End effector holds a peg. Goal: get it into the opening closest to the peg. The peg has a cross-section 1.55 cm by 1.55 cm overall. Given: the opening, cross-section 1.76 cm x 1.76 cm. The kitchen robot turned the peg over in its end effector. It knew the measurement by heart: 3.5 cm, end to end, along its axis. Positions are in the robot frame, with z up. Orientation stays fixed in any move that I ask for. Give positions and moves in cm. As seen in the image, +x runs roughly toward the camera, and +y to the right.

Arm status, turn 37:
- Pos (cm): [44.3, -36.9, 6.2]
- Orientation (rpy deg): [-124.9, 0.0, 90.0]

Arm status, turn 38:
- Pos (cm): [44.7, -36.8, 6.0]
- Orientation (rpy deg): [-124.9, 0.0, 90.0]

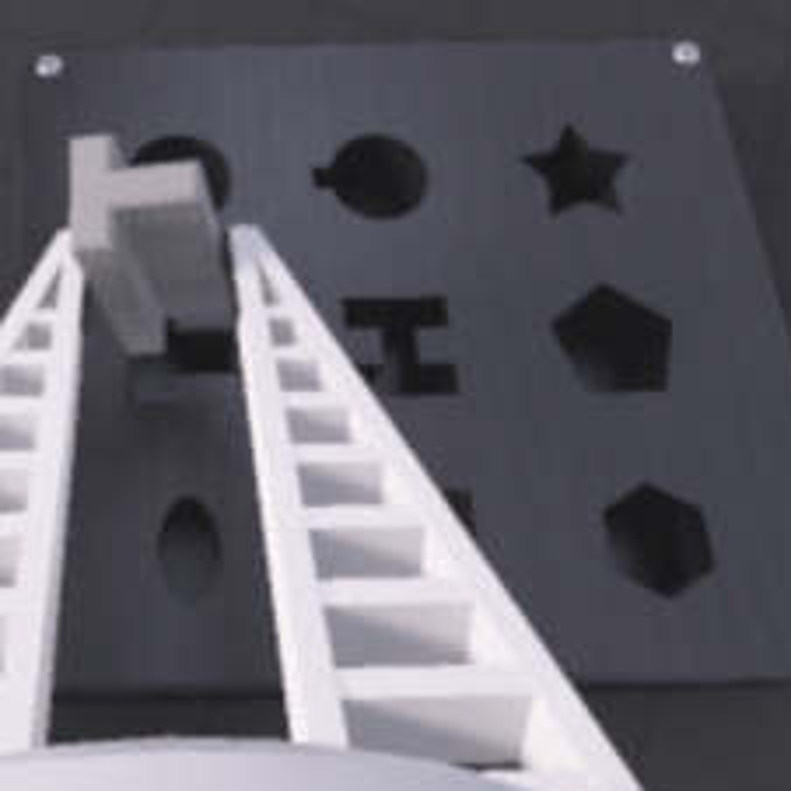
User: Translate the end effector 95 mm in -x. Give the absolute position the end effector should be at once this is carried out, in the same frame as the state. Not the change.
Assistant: [35.2, -36.8, 6.0]

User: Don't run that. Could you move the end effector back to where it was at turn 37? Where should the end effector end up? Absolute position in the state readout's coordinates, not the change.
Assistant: [44.3, -36.9, 6.2]
